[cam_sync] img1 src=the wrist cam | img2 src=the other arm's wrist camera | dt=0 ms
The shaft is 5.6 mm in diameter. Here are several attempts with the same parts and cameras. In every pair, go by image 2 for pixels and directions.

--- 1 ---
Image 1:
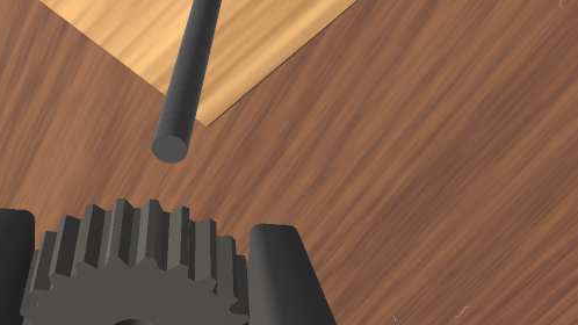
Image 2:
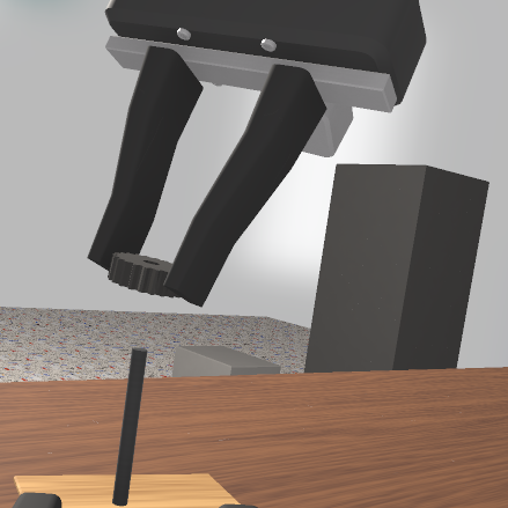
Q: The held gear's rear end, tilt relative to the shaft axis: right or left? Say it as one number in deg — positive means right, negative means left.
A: 6

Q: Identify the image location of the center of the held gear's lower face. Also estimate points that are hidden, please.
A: (146, 286)

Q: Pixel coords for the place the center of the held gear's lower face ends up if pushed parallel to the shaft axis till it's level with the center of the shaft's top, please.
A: (138, 349)

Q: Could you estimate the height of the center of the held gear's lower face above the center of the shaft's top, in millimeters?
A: 22.6 mm

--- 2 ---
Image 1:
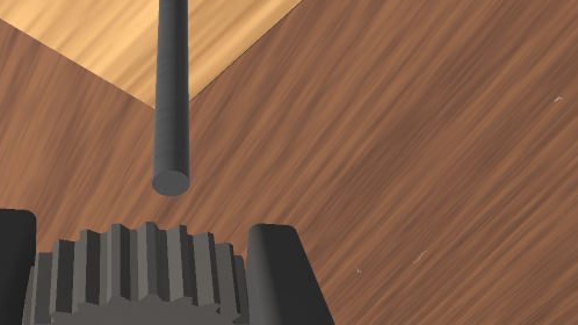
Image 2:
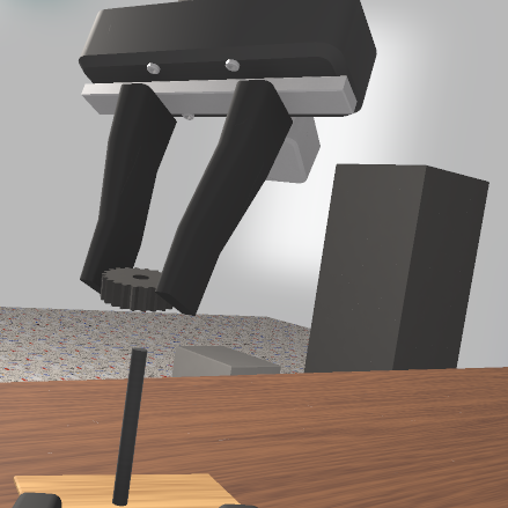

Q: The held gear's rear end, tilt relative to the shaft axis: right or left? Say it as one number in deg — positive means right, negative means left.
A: -2

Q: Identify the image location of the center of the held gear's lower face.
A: (138, 300)

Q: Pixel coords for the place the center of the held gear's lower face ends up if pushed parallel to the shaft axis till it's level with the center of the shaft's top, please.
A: (132, 346)

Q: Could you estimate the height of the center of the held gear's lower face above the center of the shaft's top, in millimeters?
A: 16.8 mm

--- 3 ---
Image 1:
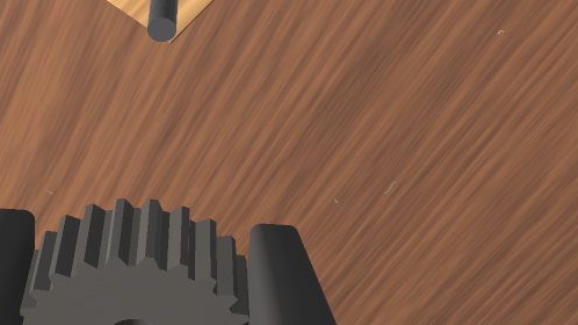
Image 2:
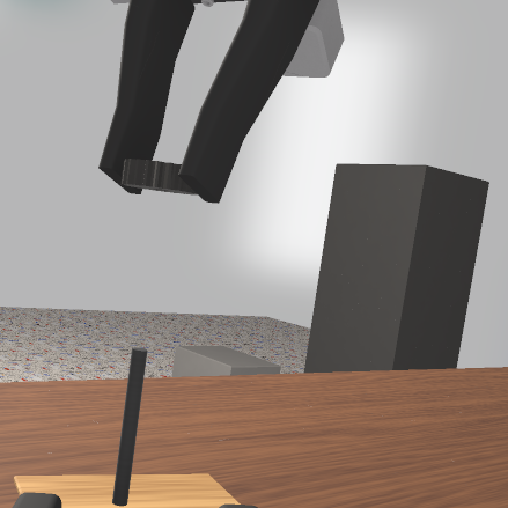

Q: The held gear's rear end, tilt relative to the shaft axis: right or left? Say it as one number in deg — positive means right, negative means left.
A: 0

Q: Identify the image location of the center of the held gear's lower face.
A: (160, 189)

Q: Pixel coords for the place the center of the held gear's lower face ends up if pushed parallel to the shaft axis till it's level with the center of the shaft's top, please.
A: (139, 349)

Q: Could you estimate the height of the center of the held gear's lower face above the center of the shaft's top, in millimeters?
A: 56.3 mm

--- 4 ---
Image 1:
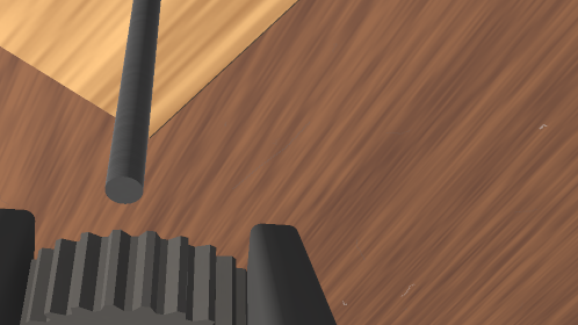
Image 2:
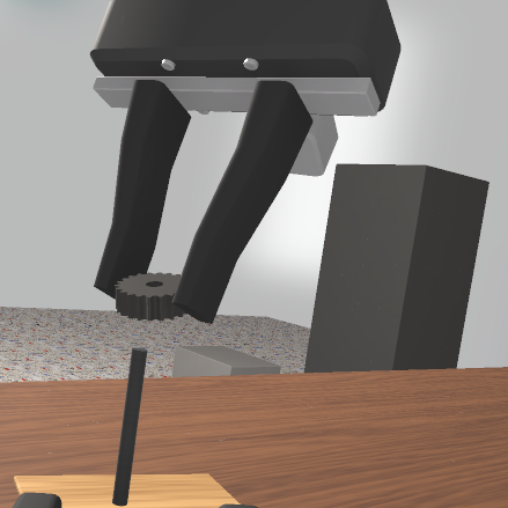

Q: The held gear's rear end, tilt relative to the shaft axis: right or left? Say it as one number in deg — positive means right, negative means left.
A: -9

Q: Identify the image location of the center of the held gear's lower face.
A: (155, 307)

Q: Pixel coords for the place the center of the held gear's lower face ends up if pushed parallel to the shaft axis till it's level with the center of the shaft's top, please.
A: (149, 351)

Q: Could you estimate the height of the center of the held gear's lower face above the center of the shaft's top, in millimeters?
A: 15.7 mm
